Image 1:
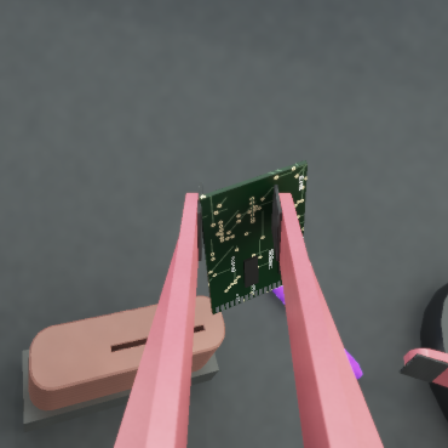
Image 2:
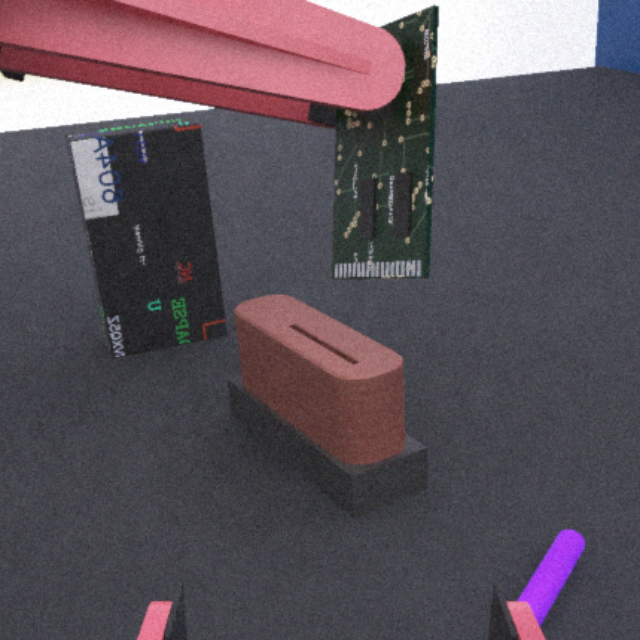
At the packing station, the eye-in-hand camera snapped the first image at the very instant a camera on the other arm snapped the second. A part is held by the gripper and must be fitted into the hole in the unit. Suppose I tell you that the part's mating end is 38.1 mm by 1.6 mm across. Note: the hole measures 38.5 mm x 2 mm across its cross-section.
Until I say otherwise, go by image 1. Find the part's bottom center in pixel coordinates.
[257, 294]

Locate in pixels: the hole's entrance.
[159, 337]

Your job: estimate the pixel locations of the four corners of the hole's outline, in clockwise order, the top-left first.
[111, 346], [203, 324], [204, 329], [111, 351]

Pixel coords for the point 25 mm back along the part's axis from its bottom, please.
[256, 253]

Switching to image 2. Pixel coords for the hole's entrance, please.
[321, 342]

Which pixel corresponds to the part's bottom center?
[377, 278]

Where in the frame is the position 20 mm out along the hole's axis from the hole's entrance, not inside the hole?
[316, 278]

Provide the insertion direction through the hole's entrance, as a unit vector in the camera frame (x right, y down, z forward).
[0.08, 0.89, 0.45]

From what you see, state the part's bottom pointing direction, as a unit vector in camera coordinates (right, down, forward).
[-0.02, 0.99, 0.11]

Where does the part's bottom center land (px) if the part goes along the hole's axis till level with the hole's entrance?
[381, 381]

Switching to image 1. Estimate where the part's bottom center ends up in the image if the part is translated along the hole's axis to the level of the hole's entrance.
[235, 323]

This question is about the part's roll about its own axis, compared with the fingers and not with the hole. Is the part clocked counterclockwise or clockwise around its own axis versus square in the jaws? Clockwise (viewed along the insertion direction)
counterclockwise

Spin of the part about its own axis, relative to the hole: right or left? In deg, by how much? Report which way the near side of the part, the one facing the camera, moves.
4 degrees right

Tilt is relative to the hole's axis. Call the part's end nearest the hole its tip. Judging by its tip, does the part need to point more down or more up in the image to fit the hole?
up

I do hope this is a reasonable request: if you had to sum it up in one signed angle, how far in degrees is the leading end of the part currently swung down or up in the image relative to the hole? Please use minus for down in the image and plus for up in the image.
-10°

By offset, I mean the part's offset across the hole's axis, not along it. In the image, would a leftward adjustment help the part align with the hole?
Yes

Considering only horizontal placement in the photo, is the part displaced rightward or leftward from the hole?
It's displaced rightward.

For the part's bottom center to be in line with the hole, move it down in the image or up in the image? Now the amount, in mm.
9.1 mm down

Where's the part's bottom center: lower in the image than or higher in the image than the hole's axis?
higher

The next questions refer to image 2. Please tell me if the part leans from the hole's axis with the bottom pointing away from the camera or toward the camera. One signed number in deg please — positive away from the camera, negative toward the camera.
-20

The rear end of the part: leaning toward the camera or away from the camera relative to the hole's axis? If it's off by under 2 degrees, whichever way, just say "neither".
away
